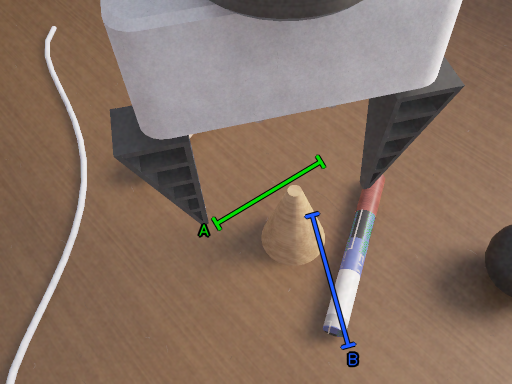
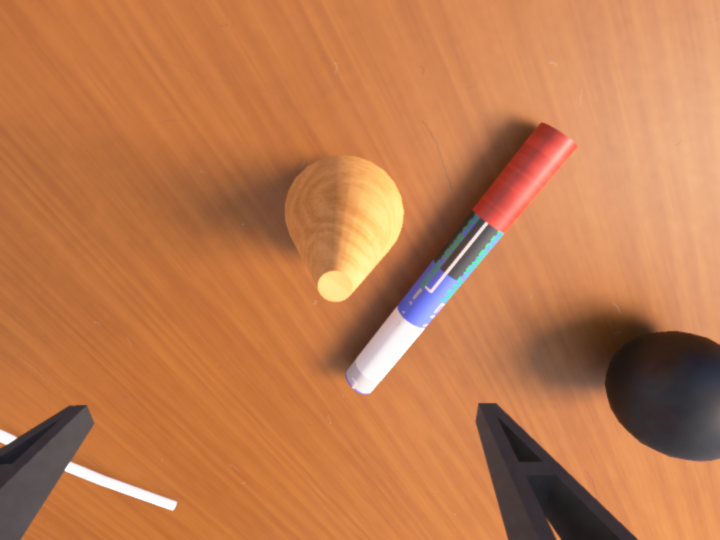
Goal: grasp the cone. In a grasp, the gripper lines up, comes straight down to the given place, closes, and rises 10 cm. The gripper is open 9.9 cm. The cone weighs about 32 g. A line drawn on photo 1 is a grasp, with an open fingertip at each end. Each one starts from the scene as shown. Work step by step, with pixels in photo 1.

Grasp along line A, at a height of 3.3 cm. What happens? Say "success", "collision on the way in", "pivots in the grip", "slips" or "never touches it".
Open fingertips: (216, 223) and (320, 161)
Way in: clear.
Between the pads: nothing. They close 1.0 cm to the side of it.
Answer: never touches it

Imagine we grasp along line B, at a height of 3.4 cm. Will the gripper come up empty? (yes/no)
Open fingertips: (312, 215) and (348, 345)
Way in: a finger hits the cone at (308, 203).
Answer: yes
